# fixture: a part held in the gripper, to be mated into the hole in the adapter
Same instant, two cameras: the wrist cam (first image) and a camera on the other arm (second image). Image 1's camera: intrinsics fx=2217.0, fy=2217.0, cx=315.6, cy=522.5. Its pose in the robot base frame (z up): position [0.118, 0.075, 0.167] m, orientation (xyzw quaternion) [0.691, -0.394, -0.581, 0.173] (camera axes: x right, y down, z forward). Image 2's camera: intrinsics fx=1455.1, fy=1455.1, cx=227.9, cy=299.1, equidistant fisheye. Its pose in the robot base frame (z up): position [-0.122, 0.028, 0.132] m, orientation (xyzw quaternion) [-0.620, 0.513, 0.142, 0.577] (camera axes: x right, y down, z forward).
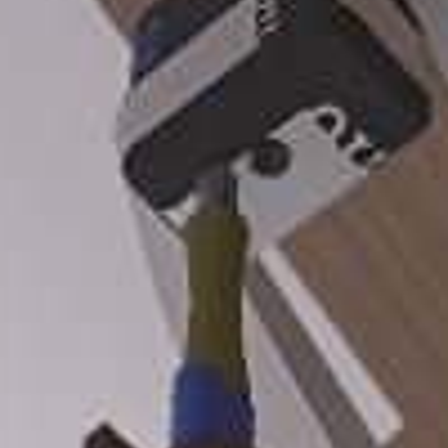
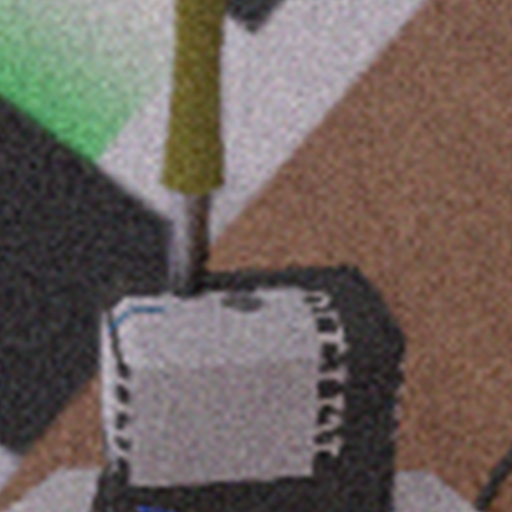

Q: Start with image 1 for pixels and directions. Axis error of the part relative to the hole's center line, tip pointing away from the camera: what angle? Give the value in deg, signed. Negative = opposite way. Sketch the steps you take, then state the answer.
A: If it were straight, the part would be seen about 29° from end-on
It's seen about 27° from end-on
Its rear end leans 29 - 27 = 2° closer to the camera, so its tip points farther from the camera
=> +2
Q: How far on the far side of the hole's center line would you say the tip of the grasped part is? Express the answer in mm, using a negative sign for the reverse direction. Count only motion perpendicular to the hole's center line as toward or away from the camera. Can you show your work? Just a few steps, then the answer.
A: Image 1: tip at (218,178), hole at (270,158)
Image 2: tip at (187,293), hole at (243,300)
Let g be the gap along the axis, d the offset away from image 1's camera, and s the offset to the right in image 1
s ≈ -4.9 mm
In image 1 it looks 1.8 mm out along the axis: 0.47 g + 0.88 d + 0.02 s = 1.8
In image 2 it looks 0.5 mm out along the axis: 0.89 g - 0.39 d - 0.22 s = 0.5
Solving: g = 0.2 mm, d = 2.0 mm
=> +2.0
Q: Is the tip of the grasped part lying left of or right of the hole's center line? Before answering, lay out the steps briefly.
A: Tip at (218,178), hole at (270,158)
Gap along the axis ≈ 0.2 mm
Pushed straight in, it lands at (218,177)
Its miss has a component of 52.4 px left
Scale that way ≈ 10.71 px/mm
Offset = 52.4 / 10.71 = 4.9 mm
=> left
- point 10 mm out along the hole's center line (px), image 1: (271,212)
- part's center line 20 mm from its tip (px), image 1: (215,283)
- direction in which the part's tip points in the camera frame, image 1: [-0.03, -0.58, 0.82]
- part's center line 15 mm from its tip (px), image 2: (194,142)
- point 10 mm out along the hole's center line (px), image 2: (247,202)
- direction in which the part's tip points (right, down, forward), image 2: [-0.05, 0.90, 0.42]
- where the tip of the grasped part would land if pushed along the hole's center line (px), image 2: (187,295)
